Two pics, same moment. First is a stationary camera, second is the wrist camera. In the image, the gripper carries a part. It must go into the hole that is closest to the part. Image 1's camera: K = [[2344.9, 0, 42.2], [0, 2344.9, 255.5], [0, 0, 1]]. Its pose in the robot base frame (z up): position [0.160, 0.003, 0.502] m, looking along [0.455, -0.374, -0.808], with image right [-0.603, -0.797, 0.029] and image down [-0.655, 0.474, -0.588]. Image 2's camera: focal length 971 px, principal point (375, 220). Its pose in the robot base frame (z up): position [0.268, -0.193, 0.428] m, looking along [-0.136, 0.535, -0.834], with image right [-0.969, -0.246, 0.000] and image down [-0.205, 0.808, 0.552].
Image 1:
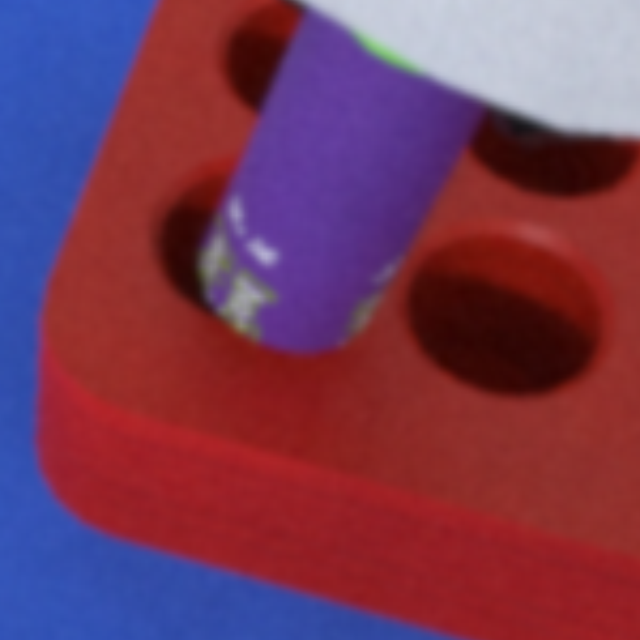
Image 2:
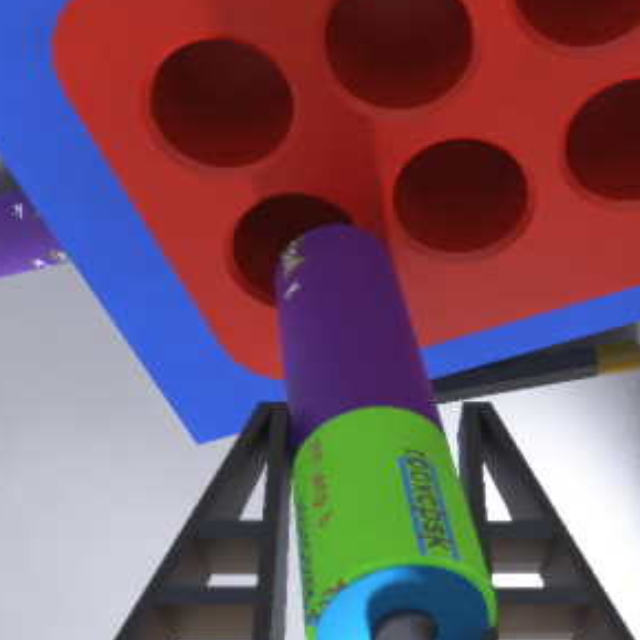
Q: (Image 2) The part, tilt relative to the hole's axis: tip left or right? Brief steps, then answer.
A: Tip at (335, 276)
50 mm back along its center line: (380, 513)
If it were straight, that would be at (319, 549)
The difference has a component of 56.7 px right
At about 9.2 px/mm, that's 56.7 / 9.2 = 6.2 mm
Its tail end leans asin(6.2 / 50) = 7° that way, so its tip points left
Answer: Left
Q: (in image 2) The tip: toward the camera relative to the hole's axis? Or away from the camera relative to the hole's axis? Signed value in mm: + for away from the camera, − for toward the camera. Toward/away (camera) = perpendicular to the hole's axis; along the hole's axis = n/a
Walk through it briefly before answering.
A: Image 2: tip at (335, 276), hole at (296, 254)
Image 1: tip at (287, 278), hole at (257, 239)
Let g be the gap along the axis, d the offset away from image 2's camera, and s the offset to the right in image 2
s ≈ 6.1 mm
In image 2 it looks 2.7 mm out along the axis: 0.58 g + 0.81 d - 0.03 s = 2.7
In image 1 it looks -3.4 mm out along the axis: 0.6 g - 0.66 d - 0.44 s = -3.4
Solving: g = 1.5 mm, d = 2.5 mm
Answer: 2.5
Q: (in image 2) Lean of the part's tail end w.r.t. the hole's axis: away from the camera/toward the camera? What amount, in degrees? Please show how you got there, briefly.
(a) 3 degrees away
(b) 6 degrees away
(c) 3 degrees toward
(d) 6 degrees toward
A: If it were straight, the part would be seen about 37° from end-on
It's seen about 31° from end-on
Its tail end leans 37 - 31 = 6° toward the camera, so its tip points away from the camera
Answer: d
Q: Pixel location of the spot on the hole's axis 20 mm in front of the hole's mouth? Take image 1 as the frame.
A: (278, 116)
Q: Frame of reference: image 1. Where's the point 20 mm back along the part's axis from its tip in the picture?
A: (346, 158)
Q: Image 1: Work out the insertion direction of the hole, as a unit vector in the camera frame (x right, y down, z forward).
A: [-0.03, 0.59, 0.81]
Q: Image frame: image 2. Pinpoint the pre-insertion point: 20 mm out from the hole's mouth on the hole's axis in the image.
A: (286, 339)
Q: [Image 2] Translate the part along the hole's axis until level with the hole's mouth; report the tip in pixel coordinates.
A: (335, 270)
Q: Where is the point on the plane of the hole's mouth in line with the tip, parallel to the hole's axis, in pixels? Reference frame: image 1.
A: (286, 287)
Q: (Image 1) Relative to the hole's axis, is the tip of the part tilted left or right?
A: Left
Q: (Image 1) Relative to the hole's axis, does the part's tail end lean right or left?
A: Right
